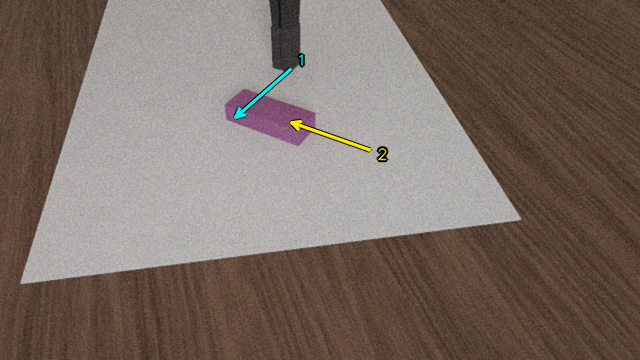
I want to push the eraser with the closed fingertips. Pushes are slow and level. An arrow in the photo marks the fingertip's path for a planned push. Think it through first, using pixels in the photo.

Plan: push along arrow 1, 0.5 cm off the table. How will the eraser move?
Center of mass: (270, 116)
Path: (290, 69) to (236, 116)
Looking along the push, its line passes 2.0 cm right of the center of mass.
Pushing on the right turns it counterclockwise.
Answer: It slides, and turns counterclockwise by about 45° (seen from above).
